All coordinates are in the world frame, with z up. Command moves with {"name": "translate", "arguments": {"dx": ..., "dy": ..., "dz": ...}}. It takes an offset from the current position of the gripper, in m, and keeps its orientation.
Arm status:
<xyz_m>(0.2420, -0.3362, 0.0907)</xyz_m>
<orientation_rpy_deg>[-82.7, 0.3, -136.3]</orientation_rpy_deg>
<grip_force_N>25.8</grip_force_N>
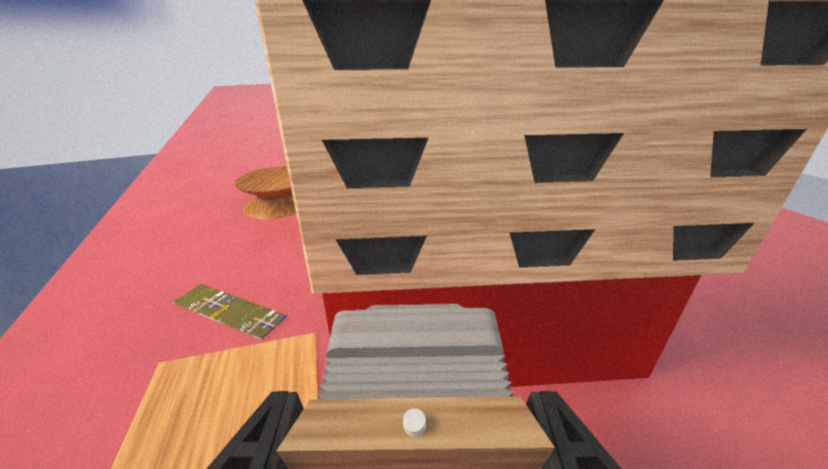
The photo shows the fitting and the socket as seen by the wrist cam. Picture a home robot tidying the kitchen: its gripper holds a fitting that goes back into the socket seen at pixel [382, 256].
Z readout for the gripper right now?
0.0907 m
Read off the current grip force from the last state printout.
25.8 N
